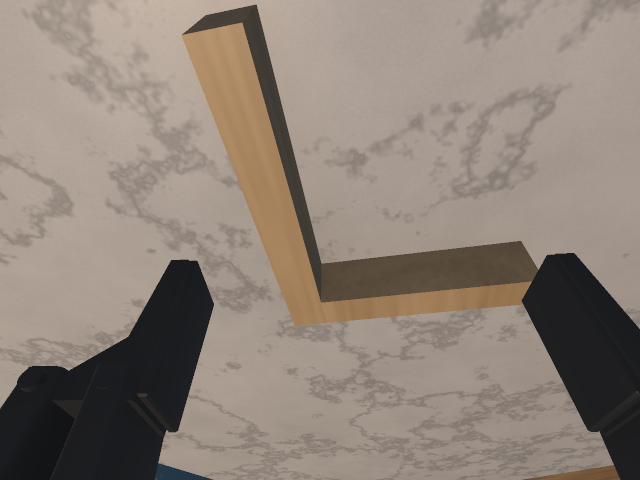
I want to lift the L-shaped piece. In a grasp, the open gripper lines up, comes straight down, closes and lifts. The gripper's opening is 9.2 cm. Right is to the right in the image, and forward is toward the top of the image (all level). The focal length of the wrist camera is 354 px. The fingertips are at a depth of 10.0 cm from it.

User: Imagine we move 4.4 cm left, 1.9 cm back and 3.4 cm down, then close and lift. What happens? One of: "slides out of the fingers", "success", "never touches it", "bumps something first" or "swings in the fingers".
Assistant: success

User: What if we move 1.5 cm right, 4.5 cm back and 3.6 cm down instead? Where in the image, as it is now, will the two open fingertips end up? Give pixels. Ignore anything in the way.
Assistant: [282, 288] and [491, 285]

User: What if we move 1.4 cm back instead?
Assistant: [216, 312] and [513, 309]

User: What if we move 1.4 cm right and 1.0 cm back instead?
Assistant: [258, 304] and [565, 300]

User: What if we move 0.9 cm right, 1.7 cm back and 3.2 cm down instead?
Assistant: [259, 248] and [500, 244]
